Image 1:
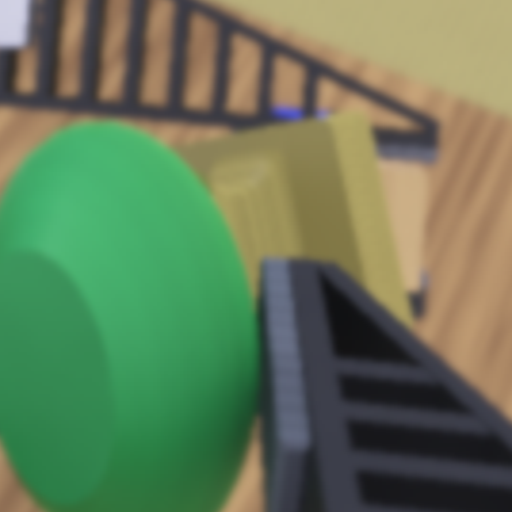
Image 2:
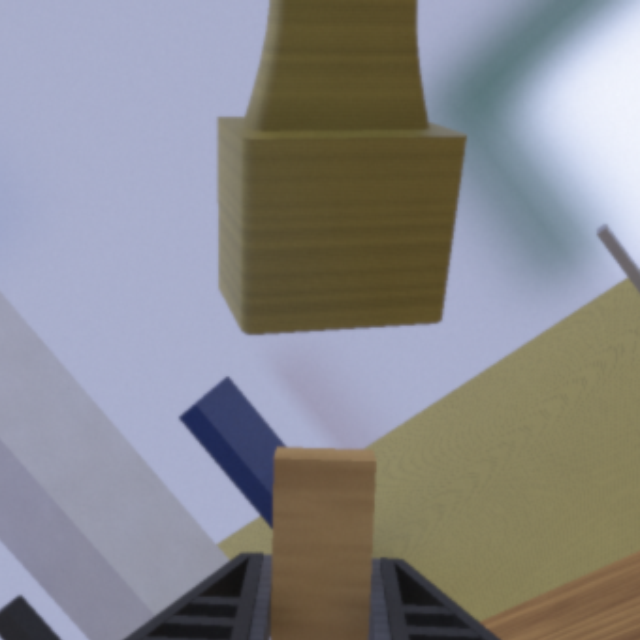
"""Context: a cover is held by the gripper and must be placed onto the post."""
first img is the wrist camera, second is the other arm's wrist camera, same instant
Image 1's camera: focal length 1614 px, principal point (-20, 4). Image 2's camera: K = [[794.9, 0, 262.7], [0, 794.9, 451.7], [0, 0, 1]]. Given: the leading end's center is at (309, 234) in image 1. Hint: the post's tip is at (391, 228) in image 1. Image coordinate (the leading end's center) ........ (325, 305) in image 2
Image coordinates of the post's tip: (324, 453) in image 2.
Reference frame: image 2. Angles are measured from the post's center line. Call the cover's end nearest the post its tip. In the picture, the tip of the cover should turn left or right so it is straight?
right
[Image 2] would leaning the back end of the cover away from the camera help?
yes
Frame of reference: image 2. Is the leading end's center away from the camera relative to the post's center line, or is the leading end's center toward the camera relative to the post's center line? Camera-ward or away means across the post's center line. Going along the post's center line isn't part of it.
Toward
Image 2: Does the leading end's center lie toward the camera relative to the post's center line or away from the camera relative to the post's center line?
Toward
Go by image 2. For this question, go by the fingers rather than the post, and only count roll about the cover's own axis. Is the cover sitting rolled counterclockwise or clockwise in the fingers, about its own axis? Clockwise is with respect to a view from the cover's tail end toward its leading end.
Counterclockwise
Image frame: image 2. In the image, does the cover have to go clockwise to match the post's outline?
Yes.
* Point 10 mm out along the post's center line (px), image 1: (403, 238)
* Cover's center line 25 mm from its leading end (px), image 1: (258, 261)
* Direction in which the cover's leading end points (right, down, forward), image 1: [0.39, 0.02, 0.92]
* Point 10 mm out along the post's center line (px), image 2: (327, 388)
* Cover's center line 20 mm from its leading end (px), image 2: (335, 141)
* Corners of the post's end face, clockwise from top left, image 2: (277, 446), (373, 449), (376, 461), (273, 458)
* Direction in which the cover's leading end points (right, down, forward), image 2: [-0.02, 0.87, 0.49]
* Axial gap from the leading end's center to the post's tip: 23 mm
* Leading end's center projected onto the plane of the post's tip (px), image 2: (320, 473)
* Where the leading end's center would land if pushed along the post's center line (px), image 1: (291, 213)
